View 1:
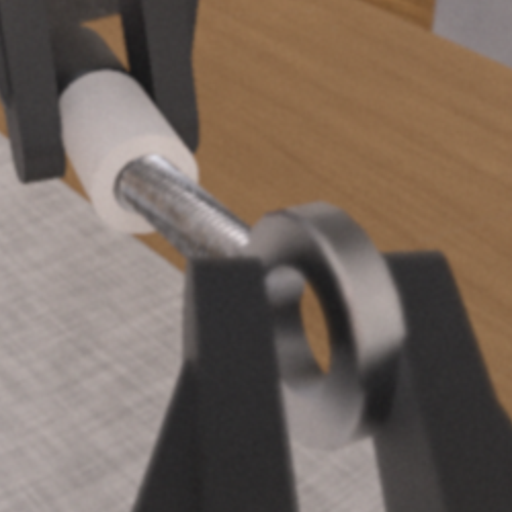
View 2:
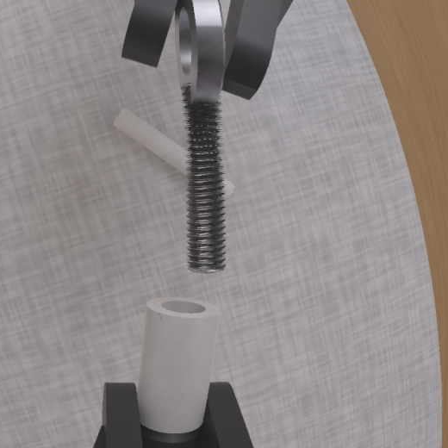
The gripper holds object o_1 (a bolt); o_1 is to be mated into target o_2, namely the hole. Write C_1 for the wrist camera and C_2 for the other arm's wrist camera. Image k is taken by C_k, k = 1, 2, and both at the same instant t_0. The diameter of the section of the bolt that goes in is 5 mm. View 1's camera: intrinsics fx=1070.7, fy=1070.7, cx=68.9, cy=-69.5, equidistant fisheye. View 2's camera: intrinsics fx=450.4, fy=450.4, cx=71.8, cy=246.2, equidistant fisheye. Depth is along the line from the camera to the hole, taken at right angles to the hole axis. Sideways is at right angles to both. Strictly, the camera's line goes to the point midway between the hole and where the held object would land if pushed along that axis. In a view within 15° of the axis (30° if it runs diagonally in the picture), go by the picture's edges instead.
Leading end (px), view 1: [146, 180]
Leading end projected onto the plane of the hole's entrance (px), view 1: [128, 151]
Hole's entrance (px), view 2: [183, 306]
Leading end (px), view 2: [206, 268]
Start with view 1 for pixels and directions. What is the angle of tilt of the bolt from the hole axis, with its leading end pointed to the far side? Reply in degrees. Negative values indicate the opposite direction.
1.2
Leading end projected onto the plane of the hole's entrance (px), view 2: [200, 315]
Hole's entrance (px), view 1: [145, 185]
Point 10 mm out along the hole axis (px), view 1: [178, 238]
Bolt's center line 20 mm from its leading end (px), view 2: [201, 102]
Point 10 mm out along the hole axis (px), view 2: [190, 232]
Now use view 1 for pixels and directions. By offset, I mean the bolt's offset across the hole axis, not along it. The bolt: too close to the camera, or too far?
Too close
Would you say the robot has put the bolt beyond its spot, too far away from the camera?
No
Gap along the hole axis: 6.1 mm
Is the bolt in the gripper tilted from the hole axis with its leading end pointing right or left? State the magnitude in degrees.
8.0° left
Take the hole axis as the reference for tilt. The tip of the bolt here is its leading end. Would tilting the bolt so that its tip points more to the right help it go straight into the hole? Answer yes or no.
yes
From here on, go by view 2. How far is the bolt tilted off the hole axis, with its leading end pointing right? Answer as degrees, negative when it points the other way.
5.3
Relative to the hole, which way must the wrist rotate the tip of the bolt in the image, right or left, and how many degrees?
Left, 5.3 degrees
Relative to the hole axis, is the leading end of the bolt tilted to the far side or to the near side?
Far side
